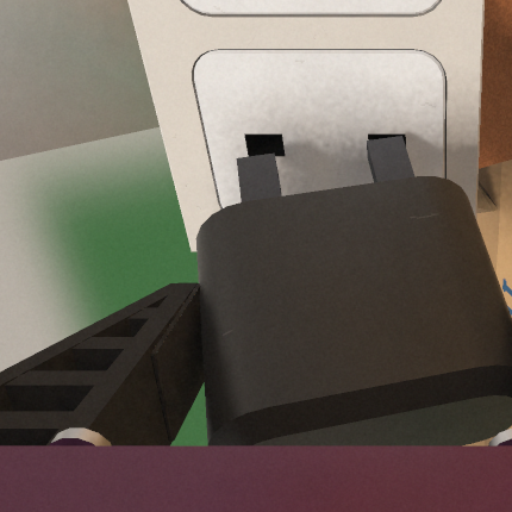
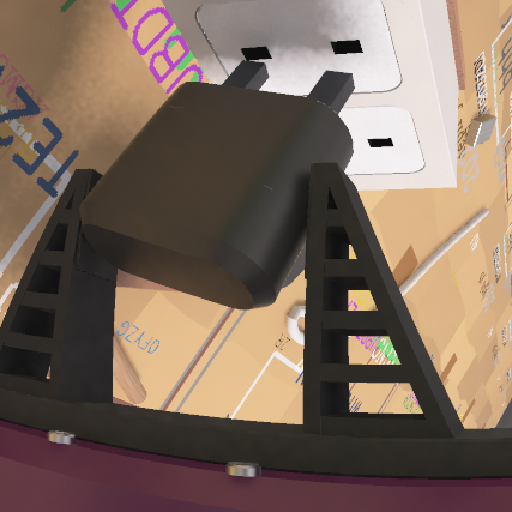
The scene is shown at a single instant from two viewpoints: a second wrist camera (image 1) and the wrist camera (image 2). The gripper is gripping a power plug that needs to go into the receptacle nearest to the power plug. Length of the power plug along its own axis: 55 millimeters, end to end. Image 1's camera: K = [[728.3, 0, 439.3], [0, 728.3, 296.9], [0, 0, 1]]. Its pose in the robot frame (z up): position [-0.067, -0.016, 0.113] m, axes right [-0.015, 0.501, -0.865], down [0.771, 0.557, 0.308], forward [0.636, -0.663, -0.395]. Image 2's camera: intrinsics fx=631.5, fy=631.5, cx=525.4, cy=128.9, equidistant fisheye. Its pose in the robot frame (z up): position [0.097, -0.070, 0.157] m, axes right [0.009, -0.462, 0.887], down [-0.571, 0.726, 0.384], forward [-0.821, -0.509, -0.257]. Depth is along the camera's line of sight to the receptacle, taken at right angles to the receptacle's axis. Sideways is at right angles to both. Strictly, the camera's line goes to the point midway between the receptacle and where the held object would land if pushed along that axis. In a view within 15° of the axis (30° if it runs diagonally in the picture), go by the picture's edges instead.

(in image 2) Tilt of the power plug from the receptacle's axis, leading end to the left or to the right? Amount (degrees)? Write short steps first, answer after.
Leading end at (297, 72)
50 mm back along its center line: (176, 243)
If it were straight, that would be at (261, 289)
The difference has a component of 88.4 px to the left
At about 5.47 px/mm, that's 88.4 / 5.47 = 16.2 mm
Its tail end leans asin(16.2 / 50) = 19° that way, so its leading end points to the right
Answer: right, 19°
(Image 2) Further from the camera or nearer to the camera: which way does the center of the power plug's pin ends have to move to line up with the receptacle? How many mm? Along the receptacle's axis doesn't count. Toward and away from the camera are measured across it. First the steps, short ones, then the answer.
Image 2: leading end at (297, 72), receptacle at (300, 50)
Image 1: leading end at (321, 153), receptacle at (326, 145)
Let g be the gap along the axis, d the offset away from image 2's camera, and s the offset to the right in image 2
s ≈ 0.5 mm
In image 2 it looks 4.9 mm out along the axis: 0.78 g + 0.63 d = 4.9
In image 1 it looks 1.6 mm out along the axis: 0.46 g - 0.88 d - 0.08 s = 1.6
Solving: g = 5.5 mm, d = 1.0 mm
Answer: nearer, 1.0 mm
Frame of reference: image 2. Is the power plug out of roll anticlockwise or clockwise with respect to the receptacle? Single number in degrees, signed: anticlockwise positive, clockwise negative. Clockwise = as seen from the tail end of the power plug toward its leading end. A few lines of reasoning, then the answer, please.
Across its leading end, its midline runs from (245, 65) to (354, 79)
Matched to the receptacle, that would run from (245, 65) to (354, 79)
So it's rolled about 0°
Answer: 0
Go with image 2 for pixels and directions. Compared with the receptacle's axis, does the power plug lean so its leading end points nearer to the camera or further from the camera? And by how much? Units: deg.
further, 9°
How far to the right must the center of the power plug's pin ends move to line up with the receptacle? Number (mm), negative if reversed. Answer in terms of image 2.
-0.5
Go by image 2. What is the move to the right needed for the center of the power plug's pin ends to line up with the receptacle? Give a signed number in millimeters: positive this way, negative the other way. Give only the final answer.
-0.5
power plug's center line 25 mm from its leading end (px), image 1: (344, 263)
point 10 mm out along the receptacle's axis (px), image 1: (318, 172)
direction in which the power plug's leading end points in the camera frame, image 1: [-0.23, -0.79, 0.57]
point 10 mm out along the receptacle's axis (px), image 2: (292, 85)
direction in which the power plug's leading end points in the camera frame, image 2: [0.19, -0.64, 0.74]
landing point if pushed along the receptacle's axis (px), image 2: (301, 53)
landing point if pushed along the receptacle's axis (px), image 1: (325, 139)
